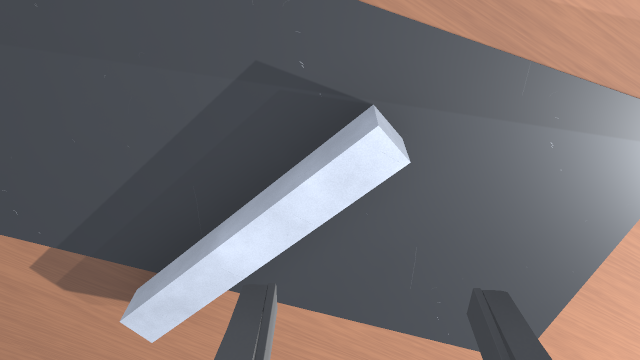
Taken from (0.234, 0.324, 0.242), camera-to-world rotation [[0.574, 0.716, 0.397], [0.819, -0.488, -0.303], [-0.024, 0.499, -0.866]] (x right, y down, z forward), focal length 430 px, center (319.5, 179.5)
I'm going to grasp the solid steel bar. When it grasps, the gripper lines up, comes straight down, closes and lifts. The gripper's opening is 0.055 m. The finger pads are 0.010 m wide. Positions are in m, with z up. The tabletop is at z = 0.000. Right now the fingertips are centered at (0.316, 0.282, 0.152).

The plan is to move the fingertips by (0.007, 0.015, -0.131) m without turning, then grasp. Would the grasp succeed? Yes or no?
No

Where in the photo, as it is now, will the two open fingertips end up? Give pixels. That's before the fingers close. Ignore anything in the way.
(332, 116) and (433, 118)

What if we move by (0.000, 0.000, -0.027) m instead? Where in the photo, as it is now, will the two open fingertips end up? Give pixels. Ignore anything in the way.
(285, 236) and (446, 240)

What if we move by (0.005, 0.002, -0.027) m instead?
(298, 244) and (458, 248)
